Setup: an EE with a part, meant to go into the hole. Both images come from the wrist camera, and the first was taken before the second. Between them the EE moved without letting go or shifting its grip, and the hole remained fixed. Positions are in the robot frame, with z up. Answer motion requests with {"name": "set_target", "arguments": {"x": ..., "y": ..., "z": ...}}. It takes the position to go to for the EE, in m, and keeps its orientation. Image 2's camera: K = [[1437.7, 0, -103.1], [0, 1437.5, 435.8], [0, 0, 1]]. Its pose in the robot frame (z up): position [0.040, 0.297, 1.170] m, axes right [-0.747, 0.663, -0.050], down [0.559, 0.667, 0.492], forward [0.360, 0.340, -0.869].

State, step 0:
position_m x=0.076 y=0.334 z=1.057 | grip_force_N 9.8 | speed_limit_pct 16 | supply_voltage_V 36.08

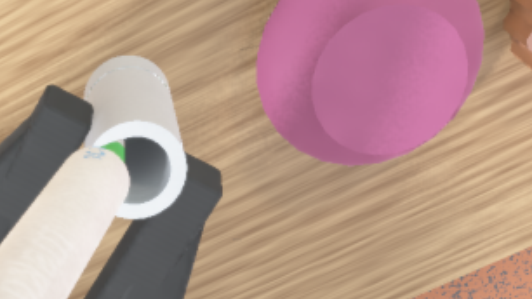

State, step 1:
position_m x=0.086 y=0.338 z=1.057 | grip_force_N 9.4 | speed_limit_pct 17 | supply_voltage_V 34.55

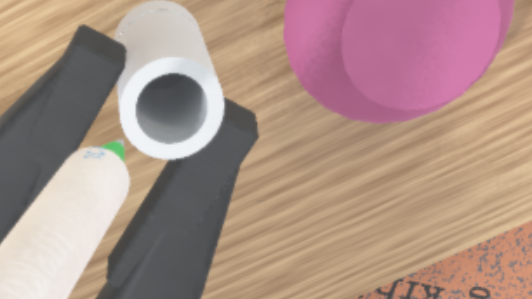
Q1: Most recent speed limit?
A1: 17%

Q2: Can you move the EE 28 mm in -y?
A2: {"name": "set_target", "arguments": {"x": 0.086, "y": 0.310, "z": 1.057}}

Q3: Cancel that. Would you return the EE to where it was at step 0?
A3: {"name": "set_target", "arguments": {"x": 0.076, "y": 0.334, "z": 1.057}}
